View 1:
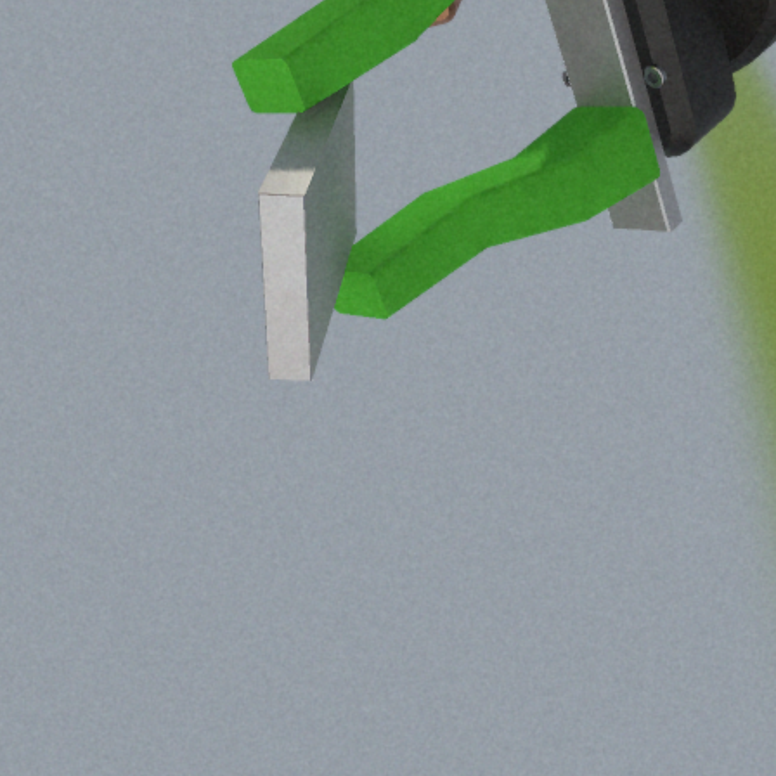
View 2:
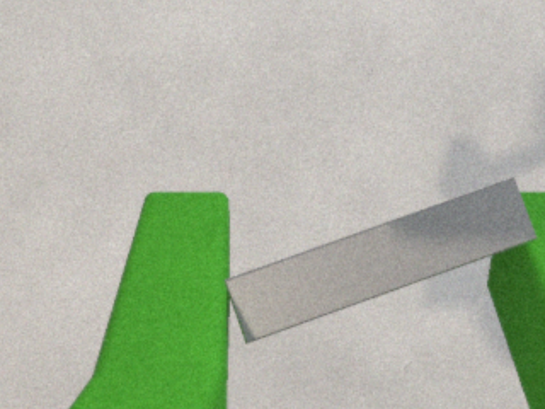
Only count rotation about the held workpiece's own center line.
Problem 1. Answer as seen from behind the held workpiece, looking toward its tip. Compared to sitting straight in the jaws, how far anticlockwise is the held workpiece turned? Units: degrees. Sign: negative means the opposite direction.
+19
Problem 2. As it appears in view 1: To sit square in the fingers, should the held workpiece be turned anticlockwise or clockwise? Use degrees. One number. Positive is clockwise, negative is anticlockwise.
-19
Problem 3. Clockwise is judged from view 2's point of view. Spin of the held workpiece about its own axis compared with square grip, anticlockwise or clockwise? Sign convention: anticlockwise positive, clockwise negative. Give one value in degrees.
+19
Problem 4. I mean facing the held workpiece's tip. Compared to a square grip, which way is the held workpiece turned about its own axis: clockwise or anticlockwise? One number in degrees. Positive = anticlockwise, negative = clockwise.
-19
